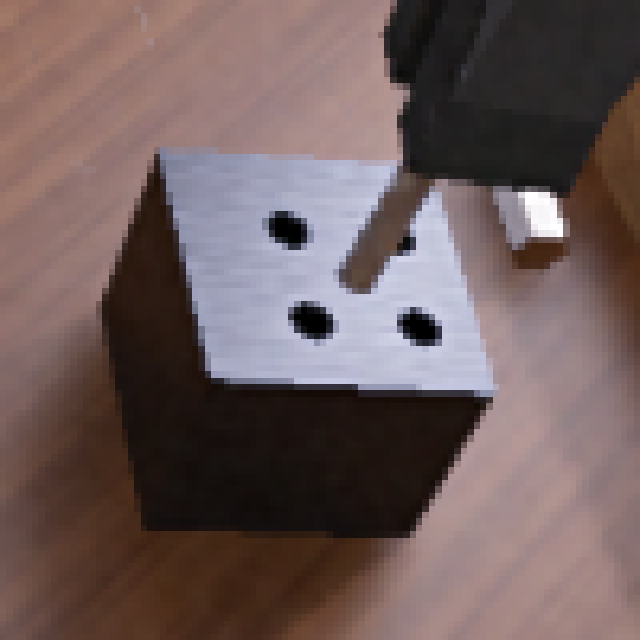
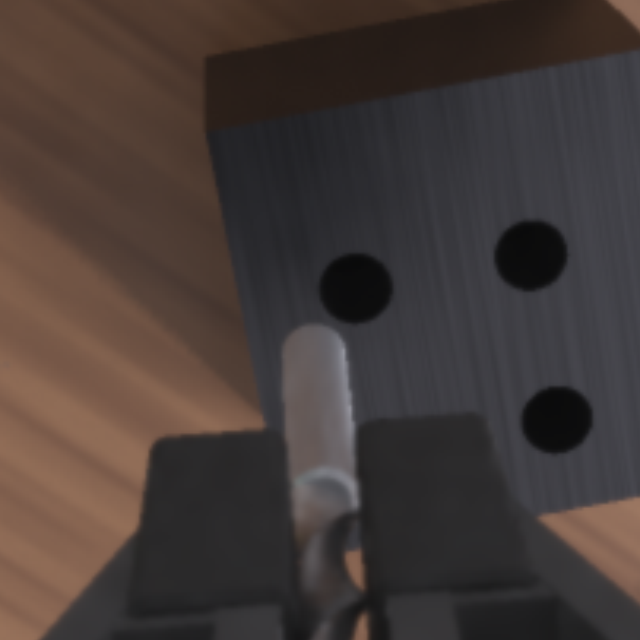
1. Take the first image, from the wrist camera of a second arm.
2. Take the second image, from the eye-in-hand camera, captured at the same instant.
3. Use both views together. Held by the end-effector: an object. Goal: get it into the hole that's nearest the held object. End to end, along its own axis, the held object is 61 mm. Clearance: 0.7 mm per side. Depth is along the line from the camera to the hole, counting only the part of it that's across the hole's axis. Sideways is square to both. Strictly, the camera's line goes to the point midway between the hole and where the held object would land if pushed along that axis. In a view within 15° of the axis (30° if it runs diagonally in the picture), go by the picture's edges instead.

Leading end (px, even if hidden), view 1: (354, 281)
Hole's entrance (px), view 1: (312, 321)
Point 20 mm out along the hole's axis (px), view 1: (361, 217)
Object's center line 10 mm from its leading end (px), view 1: (384, 230)
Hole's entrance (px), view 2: (355, 288)
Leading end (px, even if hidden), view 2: (313, 351)
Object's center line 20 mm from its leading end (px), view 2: (321, 457)
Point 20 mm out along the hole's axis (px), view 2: (373, 365)
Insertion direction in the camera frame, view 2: [-0.05, -0.31, 0.95]
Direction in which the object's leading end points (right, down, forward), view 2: [-0.03, -0.37, 0.93]
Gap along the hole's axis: 13 mm
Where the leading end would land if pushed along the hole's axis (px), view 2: (305, 301)
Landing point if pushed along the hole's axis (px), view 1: (321, 348)
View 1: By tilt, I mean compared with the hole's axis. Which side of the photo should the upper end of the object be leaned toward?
The left.
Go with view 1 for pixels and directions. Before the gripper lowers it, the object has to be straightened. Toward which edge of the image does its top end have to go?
Left
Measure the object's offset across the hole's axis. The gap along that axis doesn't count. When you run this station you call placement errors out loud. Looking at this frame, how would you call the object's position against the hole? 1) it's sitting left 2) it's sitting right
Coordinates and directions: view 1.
2
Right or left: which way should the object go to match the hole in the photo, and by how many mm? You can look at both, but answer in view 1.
Left, 2 mm
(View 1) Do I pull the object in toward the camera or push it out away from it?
Push it out away from the camera, 3 mm.
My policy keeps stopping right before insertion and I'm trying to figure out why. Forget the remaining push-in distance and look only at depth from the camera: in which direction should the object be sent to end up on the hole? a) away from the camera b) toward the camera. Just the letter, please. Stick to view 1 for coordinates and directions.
a
